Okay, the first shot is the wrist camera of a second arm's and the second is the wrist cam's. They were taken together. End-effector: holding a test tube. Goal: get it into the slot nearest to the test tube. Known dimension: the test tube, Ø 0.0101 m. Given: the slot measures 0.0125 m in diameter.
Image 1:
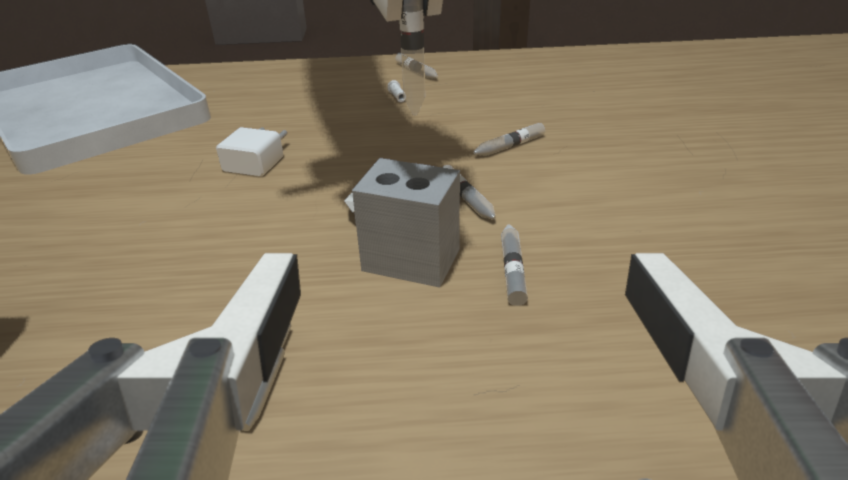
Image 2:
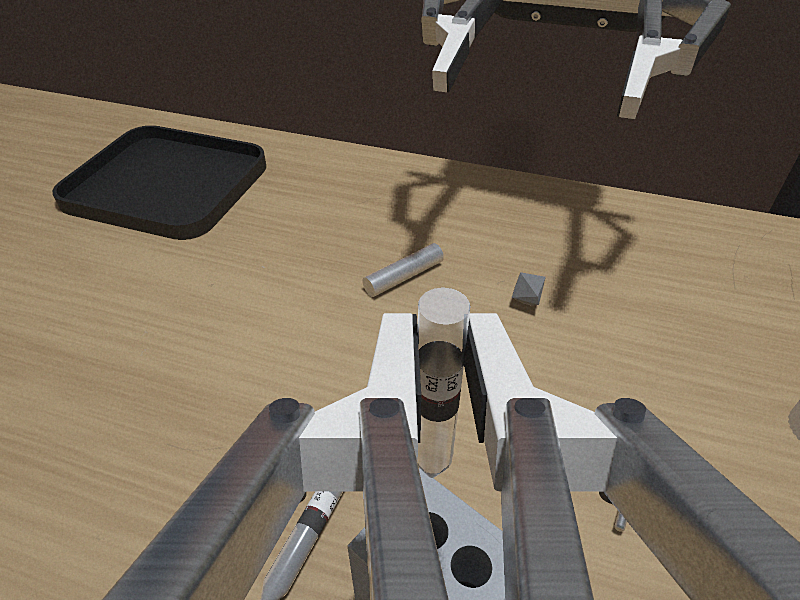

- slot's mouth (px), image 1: (417, 183)
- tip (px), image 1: (415, 114)
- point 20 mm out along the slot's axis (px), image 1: (416, 148)
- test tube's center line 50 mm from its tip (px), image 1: (410, 3)
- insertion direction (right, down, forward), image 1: [0.03, 0.81, 0.59]
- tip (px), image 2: (431, 473)
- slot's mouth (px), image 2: (428, 531)
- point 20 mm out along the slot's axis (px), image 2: (430, 500)
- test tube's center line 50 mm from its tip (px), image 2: (440, 352)
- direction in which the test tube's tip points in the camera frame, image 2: [0.00, 0.72, 0.70]
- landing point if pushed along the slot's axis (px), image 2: (427, 534)
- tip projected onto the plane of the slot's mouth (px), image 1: (417, 182)
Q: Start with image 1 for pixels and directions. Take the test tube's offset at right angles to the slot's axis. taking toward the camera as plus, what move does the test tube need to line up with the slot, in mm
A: +1.1 mm
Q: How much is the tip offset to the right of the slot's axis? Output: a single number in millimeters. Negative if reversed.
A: 0.0
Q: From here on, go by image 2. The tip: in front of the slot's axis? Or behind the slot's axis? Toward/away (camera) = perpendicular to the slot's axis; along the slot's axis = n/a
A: in front
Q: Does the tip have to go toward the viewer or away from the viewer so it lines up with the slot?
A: away
